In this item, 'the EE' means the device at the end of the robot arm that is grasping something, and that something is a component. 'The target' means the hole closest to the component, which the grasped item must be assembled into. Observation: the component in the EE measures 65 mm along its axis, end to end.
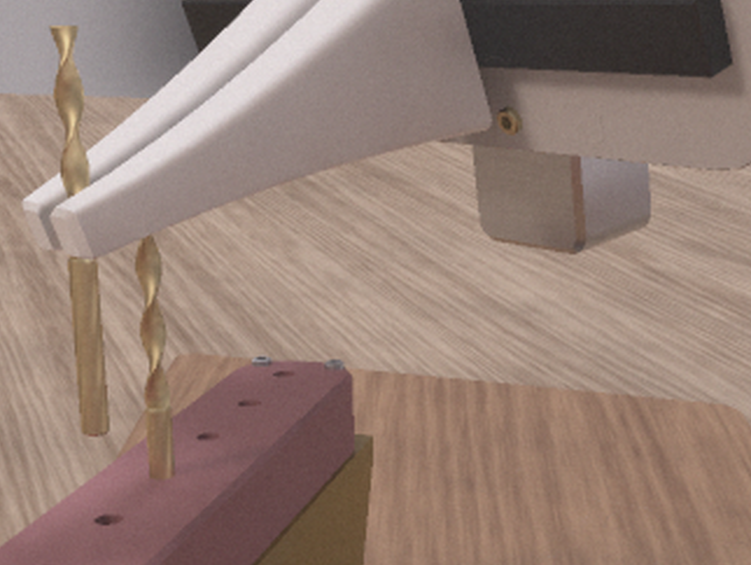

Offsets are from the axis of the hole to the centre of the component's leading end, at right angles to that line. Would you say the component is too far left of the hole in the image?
Yes
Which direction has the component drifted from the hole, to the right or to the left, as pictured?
It has drifted to the left.
